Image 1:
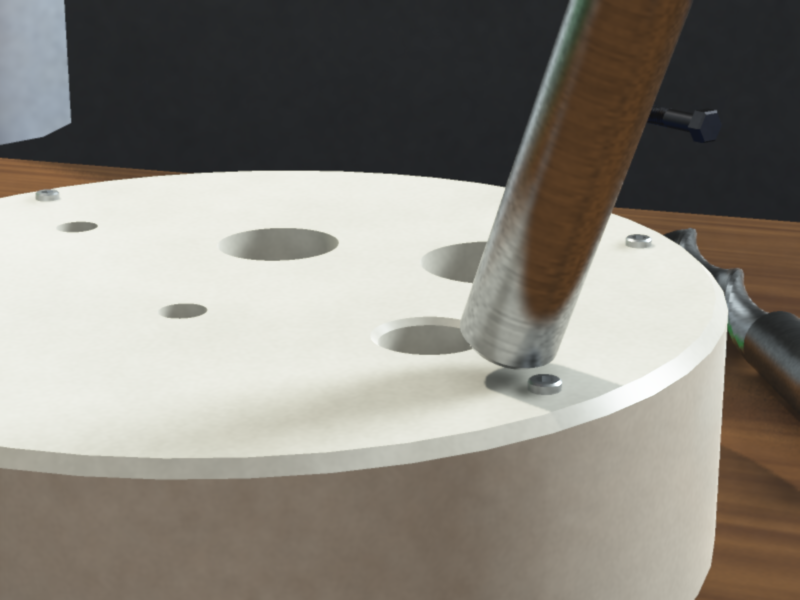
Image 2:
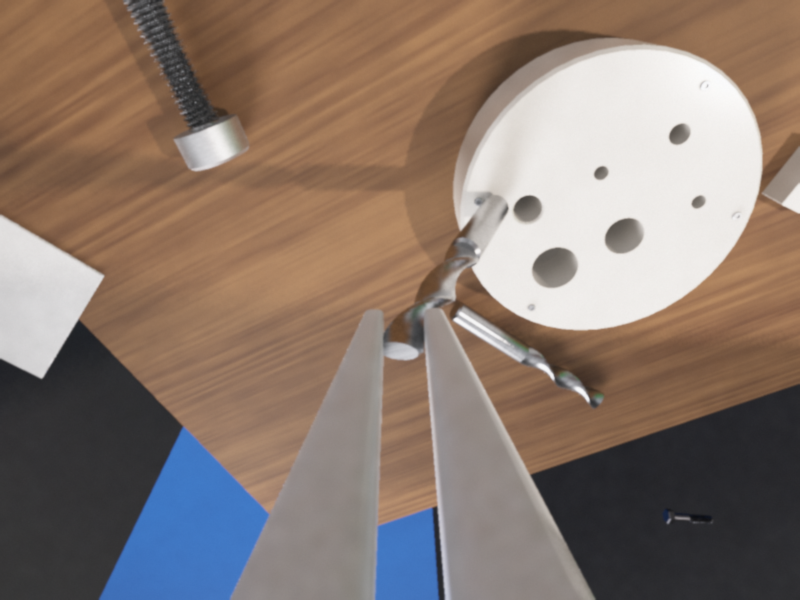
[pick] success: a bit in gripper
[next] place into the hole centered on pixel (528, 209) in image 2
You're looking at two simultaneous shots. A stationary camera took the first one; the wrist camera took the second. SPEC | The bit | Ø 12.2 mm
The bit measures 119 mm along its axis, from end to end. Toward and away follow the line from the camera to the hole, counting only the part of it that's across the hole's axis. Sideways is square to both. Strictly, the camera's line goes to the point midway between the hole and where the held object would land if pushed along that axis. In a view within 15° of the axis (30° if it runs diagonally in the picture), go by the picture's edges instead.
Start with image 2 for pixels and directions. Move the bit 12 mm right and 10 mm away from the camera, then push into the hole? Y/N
No. Tilt the bit's tail end 19 degrees right and 12 degrees away from the camera, pivoting on its leading end. Then make that move, and push it straight in.
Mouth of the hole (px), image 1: [429, 335]
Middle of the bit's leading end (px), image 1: [506, 344]
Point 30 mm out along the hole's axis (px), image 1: [429, 103]
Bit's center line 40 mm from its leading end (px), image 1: [613, 48]
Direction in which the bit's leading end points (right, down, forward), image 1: [-0.25, 0.80, 0.54]
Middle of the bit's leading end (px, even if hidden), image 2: [495, 207]
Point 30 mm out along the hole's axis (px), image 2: [543, 235]
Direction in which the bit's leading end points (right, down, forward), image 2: [0.37, -0.47, 0.80]
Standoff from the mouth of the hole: 3 mm
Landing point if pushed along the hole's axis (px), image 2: [494, 204]
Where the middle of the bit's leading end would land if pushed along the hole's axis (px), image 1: [505, 369]
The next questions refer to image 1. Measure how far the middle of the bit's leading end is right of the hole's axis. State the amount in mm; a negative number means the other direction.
+9
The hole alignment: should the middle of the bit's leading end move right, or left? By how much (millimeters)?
Left, 9 mm
